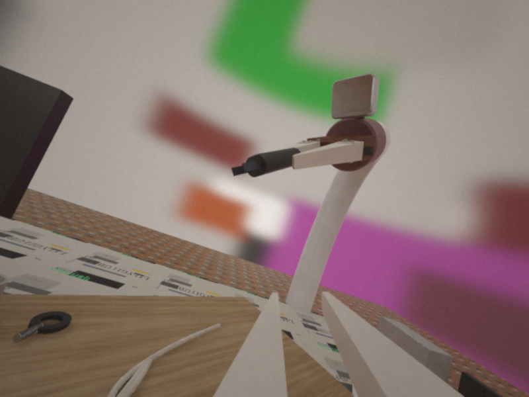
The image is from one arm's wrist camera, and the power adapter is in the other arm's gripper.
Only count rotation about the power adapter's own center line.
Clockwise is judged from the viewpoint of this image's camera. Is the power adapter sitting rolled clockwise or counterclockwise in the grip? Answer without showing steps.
Counterclockwise

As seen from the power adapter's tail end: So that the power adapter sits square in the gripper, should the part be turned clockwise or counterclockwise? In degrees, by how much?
Counterclockwise, 18°

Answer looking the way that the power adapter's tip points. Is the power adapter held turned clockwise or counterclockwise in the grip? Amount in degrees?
Clockwise, 18°

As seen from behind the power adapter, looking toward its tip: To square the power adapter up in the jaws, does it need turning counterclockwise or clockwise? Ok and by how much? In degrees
Counterclockwise, 18°
